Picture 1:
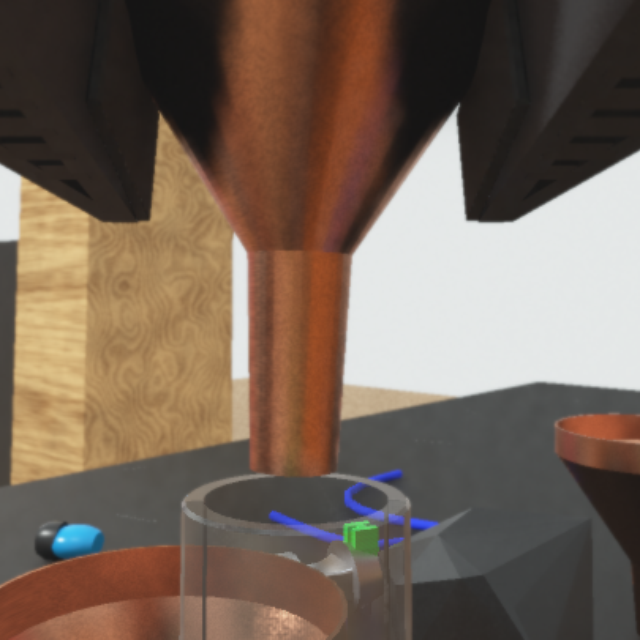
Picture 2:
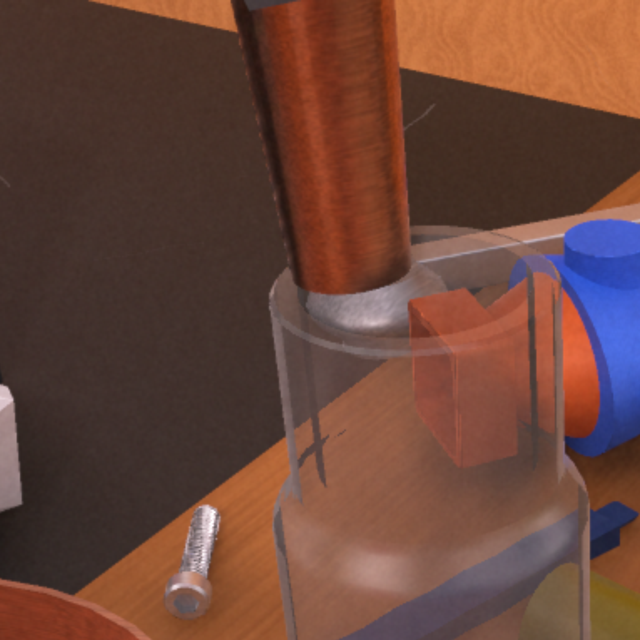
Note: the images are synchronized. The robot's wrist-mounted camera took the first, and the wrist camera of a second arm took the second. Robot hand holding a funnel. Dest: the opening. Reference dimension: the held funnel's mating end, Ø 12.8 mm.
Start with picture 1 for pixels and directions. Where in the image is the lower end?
(293, 468)
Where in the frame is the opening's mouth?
(296, 497)
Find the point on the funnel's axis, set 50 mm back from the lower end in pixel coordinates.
(305, 56)
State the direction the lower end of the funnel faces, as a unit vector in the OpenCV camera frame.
[-0.03, 0.99, -0.13]
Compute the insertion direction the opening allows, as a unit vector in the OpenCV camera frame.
[0.00, 1.00, -0.09]
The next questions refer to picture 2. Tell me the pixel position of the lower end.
(351, 268)
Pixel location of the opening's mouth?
(416, 283)
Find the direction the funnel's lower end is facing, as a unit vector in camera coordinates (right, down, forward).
[0.06, 0.87, 0.50]
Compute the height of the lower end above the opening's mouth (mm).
2 mm
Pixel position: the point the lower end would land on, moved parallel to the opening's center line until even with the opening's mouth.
(353, 289)
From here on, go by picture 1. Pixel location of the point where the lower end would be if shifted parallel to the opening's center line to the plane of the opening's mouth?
(293, 485)
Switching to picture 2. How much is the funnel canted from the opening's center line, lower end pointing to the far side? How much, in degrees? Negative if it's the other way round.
-2
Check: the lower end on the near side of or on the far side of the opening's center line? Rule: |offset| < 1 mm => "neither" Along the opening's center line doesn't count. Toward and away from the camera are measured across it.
neither
